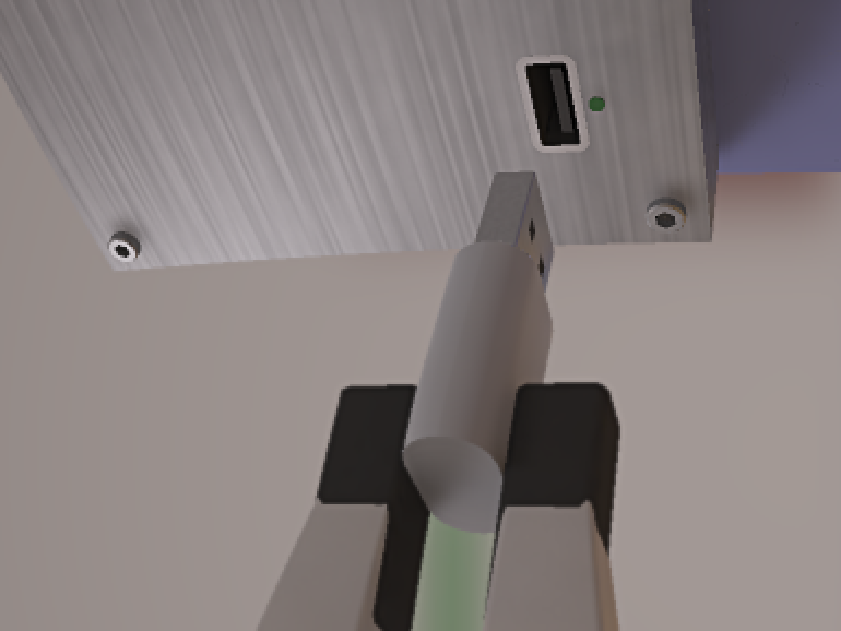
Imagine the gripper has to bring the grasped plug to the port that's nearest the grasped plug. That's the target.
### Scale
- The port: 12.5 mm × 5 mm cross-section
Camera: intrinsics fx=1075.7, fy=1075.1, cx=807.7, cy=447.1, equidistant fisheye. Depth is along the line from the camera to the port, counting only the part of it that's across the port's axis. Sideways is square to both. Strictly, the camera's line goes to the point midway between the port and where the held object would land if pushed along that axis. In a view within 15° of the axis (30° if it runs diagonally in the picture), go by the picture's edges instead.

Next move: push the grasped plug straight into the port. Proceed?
Yes. It's lined up and straight, so push it straight in.

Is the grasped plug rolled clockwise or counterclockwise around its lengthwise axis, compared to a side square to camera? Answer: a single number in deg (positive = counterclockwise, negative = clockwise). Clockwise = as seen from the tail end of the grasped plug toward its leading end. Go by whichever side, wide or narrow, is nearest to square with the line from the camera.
+22
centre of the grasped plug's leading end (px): [525, 212]
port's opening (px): [553, 105]
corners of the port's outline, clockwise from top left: [524, 64], [566, 61], [581, 144], [541, 146]
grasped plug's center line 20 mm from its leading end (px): [490, 356]
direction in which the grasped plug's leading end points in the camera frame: [0.00, -0.82, 0.57]
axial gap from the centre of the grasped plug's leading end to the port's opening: 19.0 mm
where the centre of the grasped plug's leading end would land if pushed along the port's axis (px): [554, 106]
